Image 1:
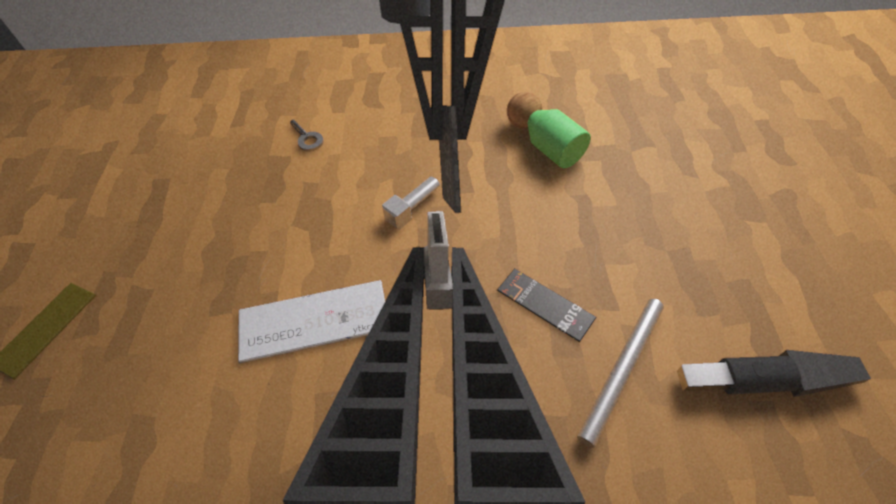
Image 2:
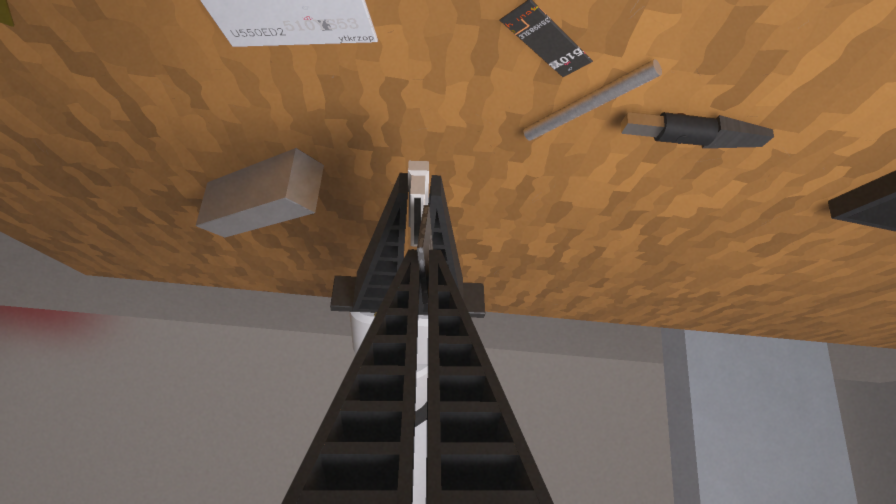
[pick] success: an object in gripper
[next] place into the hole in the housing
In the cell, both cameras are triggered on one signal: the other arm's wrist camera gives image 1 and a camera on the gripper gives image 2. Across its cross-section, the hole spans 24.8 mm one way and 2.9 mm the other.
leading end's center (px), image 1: (451, 205)
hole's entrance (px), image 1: (437, 227)
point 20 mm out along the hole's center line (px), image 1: (437, 169)
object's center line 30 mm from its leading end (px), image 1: (445, 112)
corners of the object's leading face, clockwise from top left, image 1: (442, 198), (448, 198), (461, 213), (455, 213)
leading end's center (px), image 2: (428, 231)
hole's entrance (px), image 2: (417, 222)
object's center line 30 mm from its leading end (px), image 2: (423, 273)
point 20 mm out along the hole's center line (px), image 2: (415, 254)
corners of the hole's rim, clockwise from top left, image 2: (413, 197), (421, 197), (420, 244), (413, 244)
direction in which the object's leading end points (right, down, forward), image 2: [0.03, -0.54, 0.84]
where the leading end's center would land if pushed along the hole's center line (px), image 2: (429, 219)
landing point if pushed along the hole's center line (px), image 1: (451, 225)
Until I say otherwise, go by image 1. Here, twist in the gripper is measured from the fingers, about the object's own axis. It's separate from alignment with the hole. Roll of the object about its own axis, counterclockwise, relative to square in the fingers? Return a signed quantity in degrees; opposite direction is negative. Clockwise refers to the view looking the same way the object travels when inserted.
6
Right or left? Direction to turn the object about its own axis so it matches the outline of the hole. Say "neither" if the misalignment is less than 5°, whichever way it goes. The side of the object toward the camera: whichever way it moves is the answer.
left
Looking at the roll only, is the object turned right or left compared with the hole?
right
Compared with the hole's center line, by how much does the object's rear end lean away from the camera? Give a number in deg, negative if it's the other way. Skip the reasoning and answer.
9
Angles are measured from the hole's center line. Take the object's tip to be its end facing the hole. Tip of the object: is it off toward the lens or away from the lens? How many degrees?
Toward the lens, 9°
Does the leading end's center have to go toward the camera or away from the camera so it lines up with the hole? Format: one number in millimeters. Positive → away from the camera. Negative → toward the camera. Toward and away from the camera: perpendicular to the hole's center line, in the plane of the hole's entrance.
-1.5
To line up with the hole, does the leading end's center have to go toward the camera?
yes
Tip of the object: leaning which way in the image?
Right
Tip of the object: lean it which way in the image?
Left
